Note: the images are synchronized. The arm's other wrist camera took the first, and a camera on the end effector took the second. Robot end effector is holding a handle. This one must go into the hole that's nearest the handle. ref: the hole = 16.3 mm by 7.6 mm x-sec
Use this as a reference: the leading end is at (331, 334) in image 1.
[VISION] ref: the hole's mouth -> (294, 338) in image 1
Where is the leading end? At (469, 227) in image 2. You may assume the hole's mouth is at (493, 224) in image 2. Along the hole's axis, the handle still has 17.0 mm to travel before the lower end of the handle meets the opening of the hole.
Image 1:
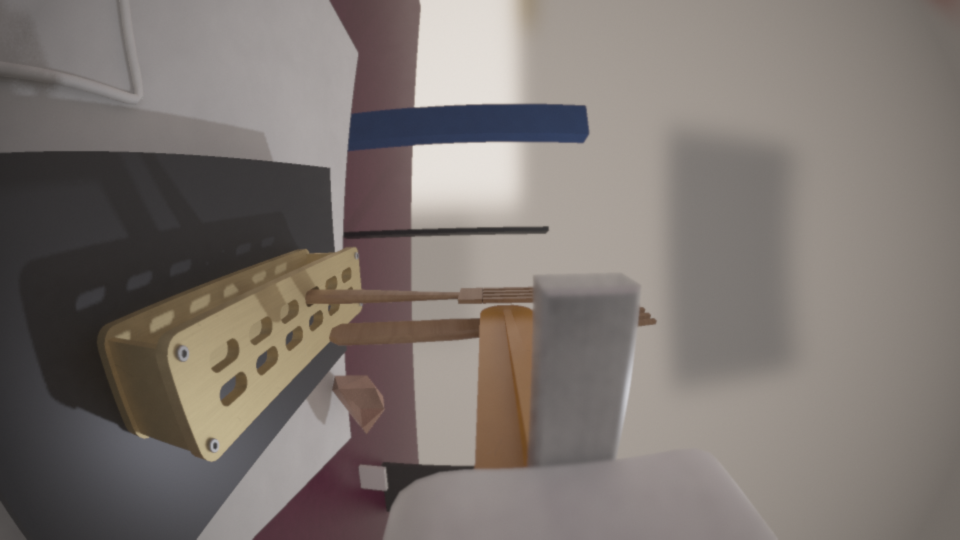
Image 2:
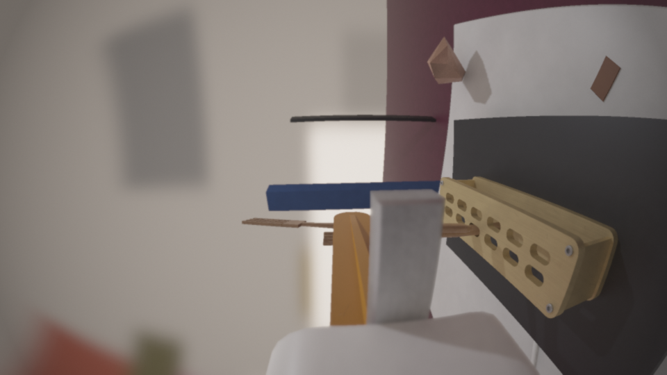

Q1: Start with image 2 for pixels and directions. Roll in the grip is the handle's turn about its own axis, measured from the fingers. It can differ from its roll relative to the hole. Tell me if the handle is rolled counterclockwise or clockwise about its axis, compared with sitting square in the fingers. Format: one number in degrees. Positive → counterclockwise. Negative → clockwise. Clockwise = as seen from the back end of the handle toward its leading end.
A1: 12
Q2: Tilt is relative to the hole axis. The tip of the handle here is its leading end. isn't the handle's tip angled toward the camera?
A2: yes
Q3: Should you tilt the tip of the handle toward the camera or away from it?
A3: away
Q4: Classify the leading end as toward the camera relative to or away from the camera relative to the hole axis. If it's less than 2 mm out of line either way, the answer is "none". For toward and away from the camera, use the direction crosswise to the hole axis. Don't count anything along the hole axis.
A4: Away
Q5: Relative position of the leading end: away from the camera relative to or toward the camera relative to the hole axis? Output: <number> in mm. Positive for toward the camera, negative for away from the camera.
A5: -2.5
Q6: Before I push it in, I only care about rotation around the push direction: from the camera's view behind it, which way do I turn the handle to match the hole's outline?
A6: Clockwise
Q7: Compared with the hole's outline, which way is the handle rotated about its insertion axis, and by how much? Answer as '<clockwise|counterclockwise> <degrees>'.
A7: counterclockwise 12
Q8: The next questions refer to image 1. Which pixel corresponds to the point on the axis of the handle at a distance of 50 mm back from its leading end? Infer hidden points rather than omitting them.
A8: (450, 329)
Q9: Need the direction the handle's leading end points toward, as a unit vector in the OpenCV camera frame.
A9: [-0.99, 0.04, -0.14]
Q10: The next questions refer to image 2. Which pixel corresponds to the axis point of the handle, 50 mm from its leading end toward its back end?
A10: (390, 227)
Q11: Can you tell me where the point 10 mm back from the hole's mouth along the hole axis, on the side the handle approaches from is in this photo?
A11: (480, 225)
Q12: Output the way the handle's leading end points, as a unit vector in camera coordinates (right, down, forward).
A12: [0.99, 0.02, -0.16]
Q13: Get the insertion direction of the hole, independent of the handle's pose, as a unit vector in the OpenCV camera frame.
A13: [1.00, -0.02, 0.00]
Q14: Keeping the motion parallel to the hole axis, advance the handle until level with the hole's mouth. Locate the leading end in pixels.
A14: (491, 225)
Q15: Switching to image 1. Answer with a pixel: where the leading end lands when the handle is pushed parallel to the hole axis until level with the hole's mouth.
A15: (296, 333)
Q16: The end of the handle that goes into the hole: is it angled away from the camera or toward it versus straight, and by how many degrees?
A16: Toward the camera, 9°
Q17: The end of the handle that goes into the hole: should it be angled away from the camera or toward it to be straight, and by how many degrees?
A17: Away from the camera, 9°
